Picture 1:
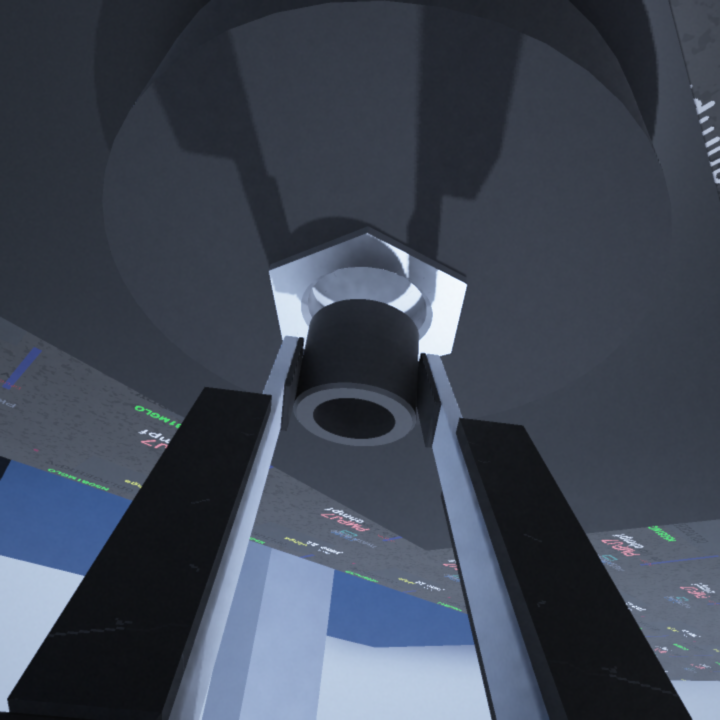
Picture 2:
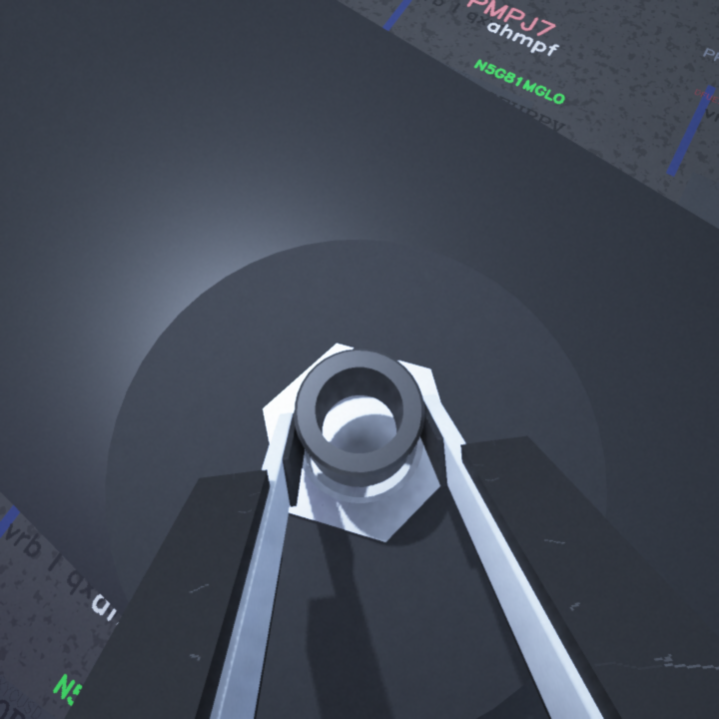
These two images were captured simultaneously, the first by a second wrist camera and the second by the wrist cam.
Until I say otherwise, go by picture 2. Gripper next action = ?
It's lined up and straight, so push it straight in.
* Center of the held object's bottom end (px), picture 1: [363, 336]
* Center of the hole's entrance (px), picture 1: [366, 314]
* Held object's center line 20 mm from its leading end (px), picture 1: [357, 389]
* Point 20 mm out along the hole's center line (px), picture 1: [360, 364]
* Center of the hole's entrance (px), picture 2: [359, 436]
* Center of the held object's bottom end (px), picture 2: [359, 430]
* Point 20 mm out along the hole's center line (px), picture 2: [359, 424]
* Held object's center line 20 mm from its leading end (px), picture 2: [359, 417]
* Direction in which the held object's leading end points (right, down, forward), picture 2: [0.00, 0.32, 0.95]
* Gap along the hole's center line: 8.7 mm
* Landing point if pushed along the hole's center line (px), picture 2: [359, 435]
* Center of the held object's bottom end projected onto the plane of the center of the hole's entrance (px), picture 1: [366, 315]
